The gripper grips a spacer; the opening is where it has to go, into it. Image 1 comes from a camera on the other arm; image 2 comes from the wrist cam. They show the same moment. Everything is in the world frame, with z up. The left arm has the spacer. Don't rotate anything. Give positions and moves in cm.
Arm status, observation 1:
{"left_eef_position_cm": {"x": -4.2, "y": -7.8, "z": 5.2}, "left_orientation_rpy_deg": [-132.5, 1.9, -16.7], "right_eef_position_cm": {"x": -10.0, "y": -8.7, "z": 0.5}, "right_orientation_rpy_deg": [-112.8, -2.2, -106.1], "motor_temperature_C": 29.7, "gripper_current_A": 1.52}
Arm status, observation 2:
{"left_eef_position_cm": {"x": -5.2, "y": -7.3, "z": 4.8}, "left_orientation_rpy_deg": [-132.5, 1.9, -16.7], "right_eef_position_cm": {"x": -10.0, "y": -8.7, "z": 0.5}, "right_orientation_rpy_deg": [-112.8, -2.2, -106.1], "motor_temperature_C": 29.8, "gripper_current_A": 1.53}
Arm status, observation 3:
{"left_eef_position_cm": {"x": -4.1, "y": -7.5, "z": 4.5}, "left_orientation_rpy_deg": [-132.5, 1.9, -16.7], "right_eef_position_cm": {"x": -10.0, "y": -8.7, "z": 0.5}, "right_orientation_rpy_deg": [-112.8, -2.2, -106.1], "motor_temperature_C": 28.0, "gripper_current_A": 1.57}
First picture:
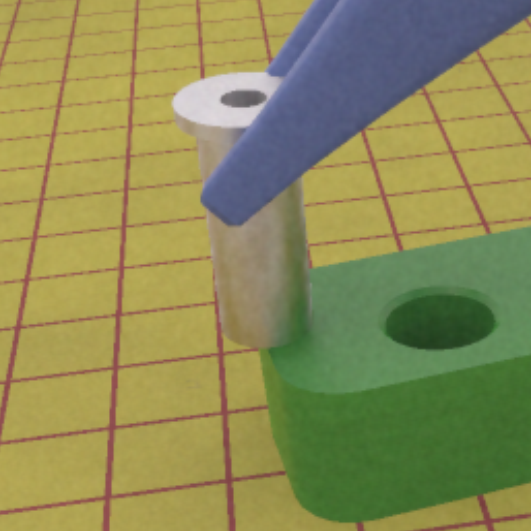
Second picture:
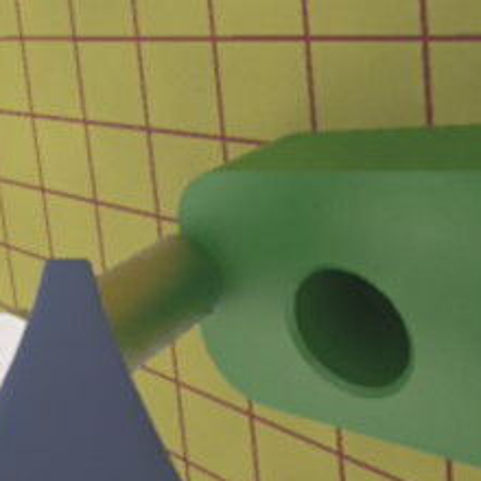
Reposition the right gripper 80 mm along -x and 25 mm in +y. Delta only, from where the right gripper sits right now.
{"x": -8.0, "y": 2.5, "z": 0.0}
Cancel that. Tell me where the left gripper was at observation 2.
{"x": -5.2, "y": -7.3, "z": 4.8}
